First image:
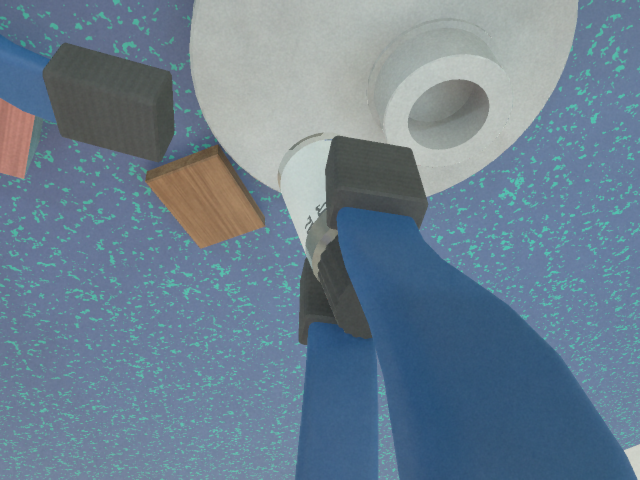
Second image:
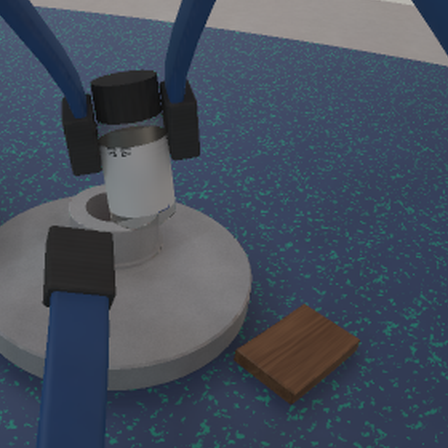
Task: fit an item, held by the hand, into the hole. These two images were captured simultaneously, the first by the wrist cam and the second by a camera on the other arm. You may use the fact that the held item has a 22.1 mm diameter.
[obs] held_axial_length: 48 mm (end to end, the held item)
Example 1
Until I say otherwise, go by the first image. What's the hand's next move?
Swing the item's tail end 11° left and 2° away from the camera, pivoting on its leading end. Move the item 36.8 mm right and 13.1 mm away from the camera. Then slide it straight in.
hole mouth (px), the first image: [448, 116]
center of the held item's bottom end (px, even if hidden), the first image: [318, 167]
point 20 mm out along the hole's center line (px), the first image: [469, 160]
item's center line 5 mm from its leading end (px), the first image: [323, 178]
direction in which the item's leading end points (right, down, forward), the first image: [-0.28, -0.62, 0.73]
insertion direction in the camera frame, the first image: [-0.11, -0.72, 0.68]
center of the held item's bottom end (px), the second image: [143, 217]
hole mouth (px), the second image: [114, 206]
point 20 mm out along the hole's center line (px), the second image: [114, 162]
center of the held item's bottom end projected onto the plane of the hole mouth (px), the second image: [142, 262]
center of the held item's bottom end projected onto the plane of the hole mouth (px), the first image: [311, 124]
